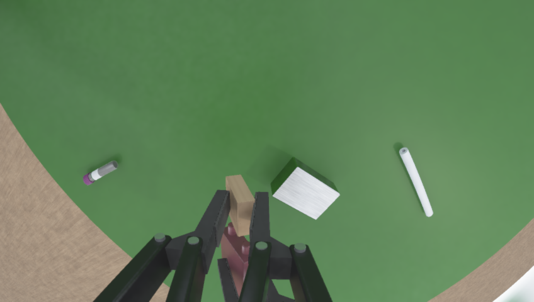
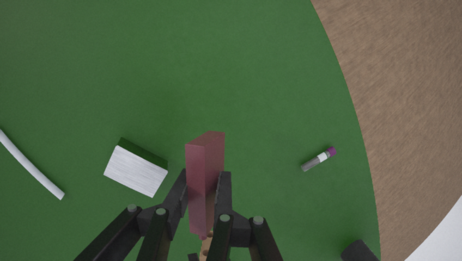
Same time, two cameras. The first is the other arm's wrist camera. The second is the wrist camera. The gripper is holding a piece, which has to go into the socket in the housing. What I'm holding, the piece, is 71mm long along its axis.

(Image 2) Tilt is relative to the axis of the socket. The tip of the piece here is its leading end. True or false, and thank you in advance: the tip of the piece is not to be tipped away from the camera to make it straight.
False
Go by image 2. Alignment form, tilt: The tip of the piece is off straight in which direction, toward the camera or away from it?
The tip is off straight by 8° toward the camera.
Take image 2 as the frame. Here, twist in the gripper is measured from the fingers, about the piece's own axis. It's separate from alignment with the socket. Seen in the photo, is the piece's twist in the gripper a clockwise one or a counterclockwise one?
It's a clockwise twist.
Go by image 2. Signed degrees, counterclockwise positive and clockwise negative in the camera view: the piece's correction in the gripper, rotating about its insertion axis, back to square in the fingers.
15°
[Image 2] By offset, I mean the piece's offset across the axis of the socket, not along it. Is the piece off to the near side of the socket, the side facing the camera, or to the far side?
far
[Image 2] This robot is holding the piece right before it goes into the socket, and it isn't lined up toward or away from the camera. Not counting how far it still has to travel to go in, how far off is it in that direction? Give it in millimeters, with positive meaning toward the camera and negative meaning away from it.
-2 mm
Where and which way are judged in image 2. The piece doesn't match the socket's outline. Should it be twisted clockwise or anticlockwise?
anticlockwise
